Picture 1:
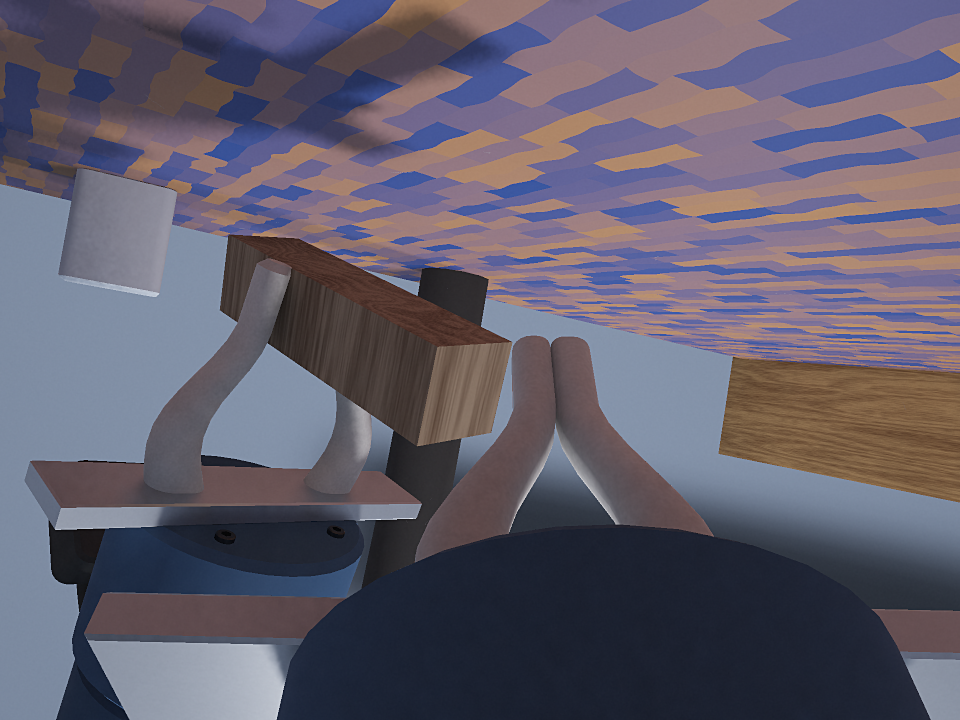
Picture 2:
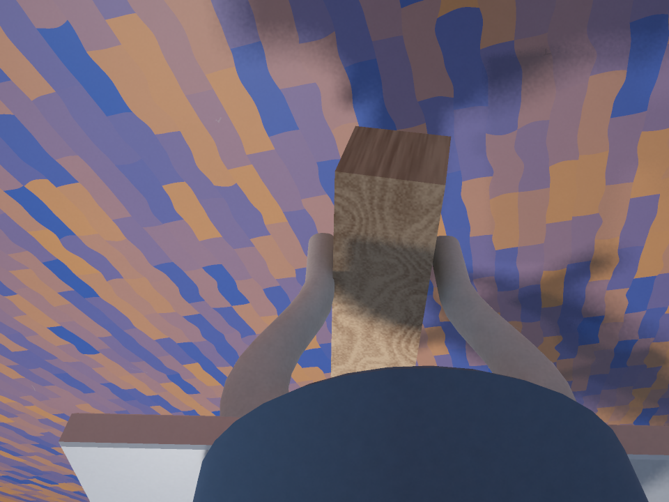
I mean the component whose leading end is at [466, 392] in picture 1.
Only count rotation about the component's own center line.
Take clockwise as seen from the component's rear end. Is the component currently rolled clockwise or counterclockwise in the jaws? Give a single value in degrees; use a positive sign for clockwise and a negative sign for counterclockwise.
+12
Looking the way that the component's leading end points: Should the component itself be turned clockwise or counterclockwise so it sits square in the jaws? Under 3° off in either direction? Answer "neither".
Counterclockwise
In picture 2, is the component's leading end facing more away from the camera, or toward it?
Away
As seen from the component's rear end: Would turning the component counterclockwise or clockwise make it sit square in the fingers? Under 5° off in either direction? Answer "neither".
Counterclockwise
